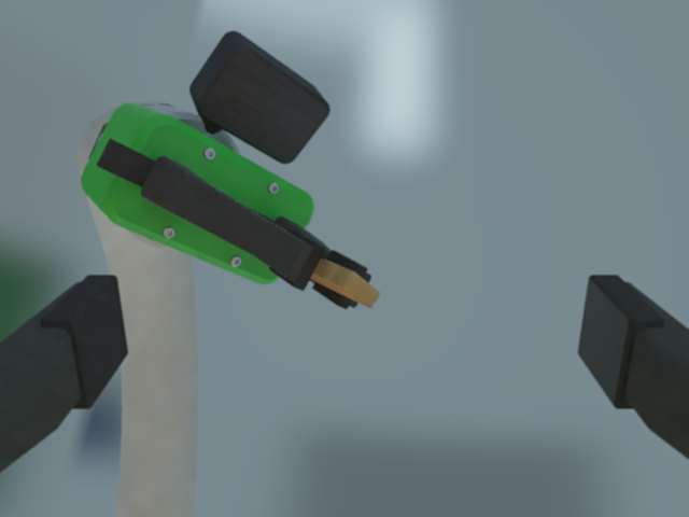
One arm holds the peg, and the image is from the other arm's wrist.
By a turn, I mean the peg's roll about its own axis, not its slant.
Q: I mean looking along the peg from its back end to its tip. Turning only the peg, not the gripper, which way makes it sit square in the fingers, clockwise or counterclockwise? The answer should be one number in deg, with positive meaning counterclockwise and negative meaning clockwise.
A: -11
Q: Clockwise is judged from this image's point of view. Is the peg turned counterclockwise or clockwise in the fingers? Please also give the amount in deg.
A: clockwise, 11°
